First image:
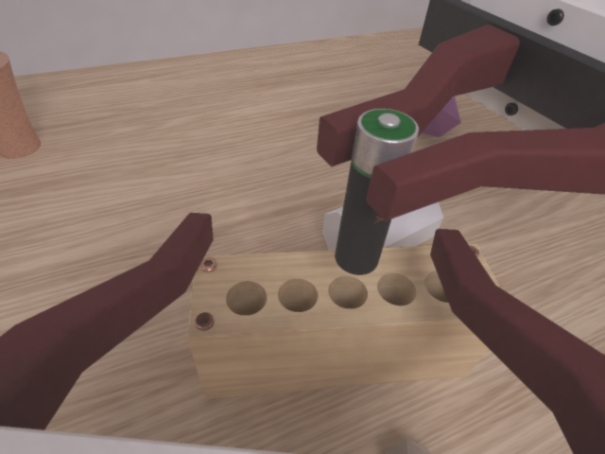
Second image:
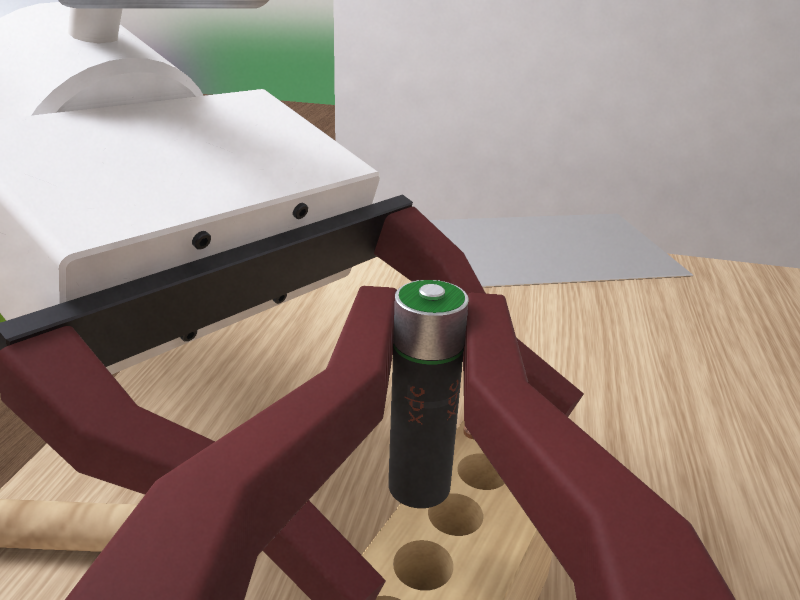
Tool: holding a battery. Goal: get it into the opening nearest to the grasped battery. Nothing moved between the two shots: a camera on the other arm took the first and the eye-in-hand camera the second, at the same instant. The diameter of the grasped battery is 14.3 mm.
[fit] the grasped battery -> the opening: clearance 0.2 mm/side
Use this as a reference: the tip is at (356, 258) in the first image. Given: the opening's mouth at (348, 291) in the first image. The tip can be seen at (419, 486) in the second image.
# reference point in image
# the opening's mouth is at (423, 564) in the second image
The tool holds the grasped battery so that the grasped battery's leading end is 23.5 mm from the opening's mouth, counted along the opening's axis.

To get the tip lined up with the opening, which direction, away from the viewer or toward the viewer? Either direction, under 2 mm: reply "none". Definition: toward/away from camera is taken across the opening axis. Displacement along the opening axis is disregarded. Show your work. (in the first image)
The first image: tip at (356, 258), opening at (348, 291)
The second image: tip at (419, 486), opening at (423, 564)
Let g be the gap along the axis, d the offset away from the first image's camera, and s the offset to the right in the first image
s ≈ 0.1 mm
In the first image it looks 11.2 mm out along the axis: 0.58 g + 0.81 d = 11.2
In the second image it looks 16.6 mm out along the axis: 0.64 g - 0.55 d - 0.54 s = 16.6
Solving: g = 23.5 mm, d = -3.0 mm
=> away
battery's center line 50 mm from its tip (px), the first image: (388, 123)
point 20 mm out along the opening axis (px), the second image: (427, 504)
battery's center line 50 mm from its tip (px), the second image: (431, 295)
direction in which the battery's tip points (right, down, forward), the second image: [-0.03, 0.88, 0.48]
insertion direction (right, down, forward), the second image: [-0.03, 0.88, 0.48]
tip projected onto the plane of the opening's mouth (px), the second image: (414, 556)
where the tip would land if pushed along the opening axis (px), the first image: (346, 298)
